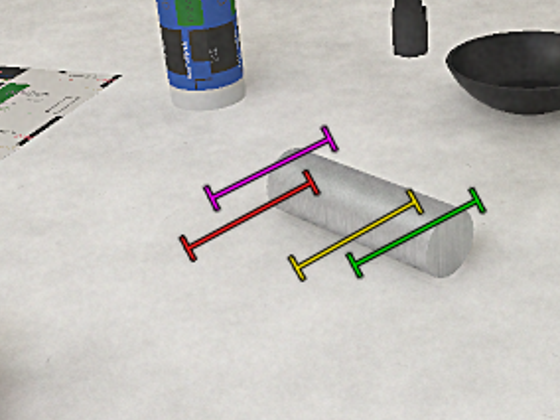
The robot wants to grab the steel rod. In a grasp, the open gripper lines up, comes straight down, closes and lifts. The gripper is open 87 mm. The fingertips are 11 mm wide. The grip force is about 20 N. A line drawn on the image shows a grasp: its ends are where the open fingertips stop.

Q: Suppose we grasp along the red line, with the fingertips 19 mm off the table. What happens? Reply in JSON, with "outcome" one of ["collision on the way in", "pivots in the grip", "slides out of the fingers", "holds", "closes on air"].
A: {"outcome": "collision on the way in"}
